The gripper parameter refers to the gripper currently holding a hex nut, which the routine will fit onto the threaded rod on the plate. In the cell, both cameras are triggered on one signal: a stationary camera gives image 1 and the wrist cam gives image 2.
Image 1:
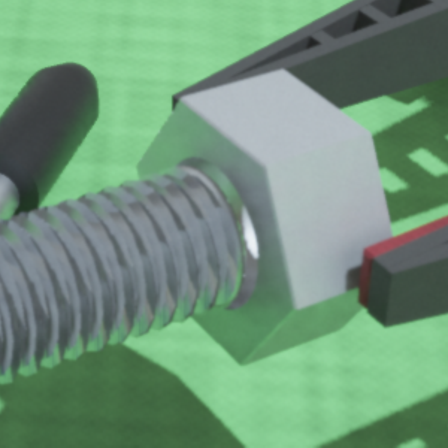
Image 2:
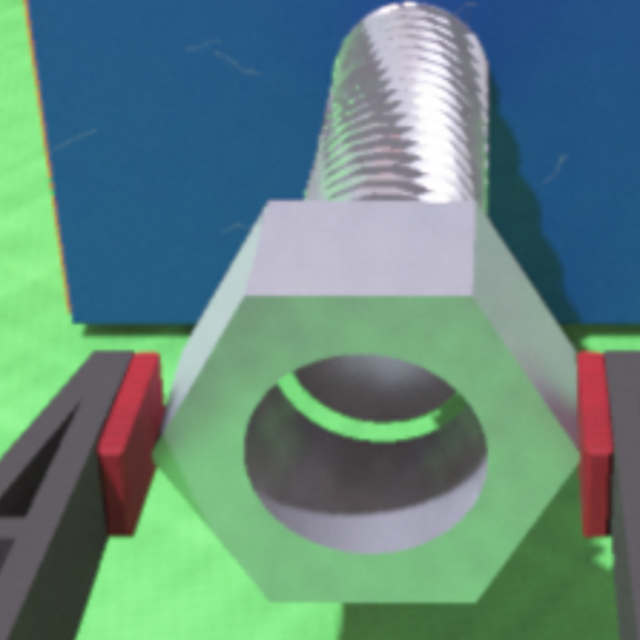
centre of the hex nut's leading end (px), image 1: (210, 233)
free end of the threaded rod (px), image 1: (204, 234)
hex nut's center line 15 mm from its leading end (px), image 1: (300, 204)
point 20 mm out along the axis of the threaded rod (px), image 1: (324, 196)
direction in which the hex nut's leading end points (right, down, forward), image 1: [-0.87, 0.23, -0.45]
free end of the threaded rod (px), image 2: (379, 344)
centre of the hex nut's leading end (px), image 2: (378, 349)
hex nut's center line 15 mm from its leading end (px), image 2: (367, 443)
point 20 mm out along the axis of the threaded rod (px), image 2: (363, 471)
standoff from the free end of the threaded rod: 0.8 mm
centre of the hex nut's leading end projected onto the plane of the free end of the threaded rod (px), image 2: (379, 344)
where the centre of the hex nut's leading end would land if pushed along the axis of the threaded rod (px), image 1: (204, 235)
